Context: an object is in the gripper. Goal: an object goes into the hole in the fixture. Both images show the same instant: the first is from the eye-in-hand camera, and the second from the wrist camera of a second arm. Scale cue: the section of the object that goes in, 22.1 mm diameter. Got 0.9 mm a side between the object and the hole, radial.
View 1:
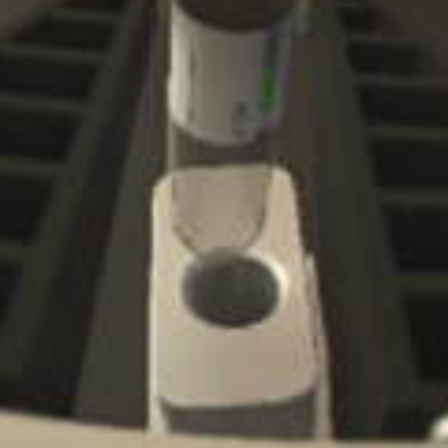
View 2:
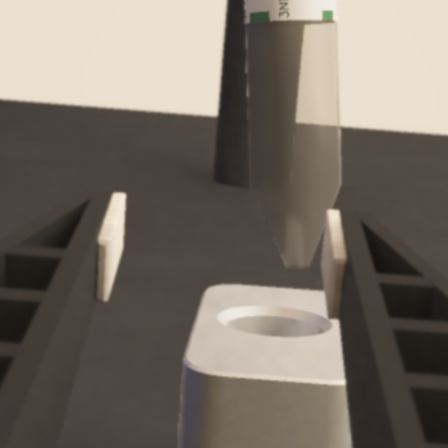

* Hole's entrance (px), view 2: (275, 320)
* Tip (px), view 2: (297, 266)
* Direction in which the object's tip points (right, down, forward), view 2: [0.03, 1.00, 0.03]

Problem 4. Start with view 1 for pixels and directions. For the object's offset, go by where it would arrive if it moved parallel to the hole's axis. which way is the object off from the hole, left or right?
left

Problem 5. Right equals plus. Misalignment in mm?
-5 mm
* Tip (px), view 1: (213, 261)
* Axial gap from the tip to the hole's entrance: 13 mm
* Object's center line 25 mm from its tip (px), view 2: (295, 163)

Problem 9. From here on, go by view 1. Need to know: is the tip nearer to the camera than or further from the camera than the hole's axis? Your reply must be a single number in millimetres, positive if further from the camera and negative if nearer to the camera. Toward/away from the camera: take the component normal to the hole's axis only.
-1

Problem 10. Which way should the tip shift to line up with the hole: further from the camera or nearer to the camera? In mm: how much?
1 mm further
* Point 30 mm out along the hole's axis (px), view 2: (283, 198)
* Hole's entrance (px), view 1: (234, 286)
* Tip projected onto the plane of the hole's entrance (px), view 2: (293, 320)

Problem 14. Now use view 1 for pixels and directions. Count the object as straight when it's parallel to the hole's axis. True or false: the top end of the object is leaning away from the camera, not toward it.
False
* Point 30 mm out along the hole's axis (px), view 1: (228, 215)
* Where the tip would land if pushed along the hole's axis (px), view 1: (217, 291)

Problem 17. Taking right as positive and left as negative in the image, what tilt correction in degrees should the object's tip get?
6°

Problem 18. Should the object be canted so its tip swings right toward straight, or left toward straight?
Right

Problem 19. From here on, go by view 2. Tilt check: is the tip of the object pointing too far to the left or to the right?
right

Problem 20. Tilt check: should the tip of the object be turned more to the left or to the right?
left
